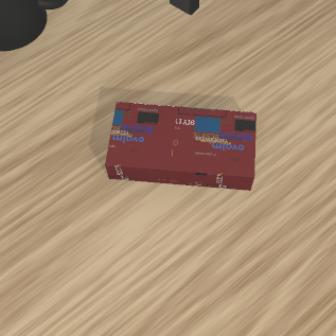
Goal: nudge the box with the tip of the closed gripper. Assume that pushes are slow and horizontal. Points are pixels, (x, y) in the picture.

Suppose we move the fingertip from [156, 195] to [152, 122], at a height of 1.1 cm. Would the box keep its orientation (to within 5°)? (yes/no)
no
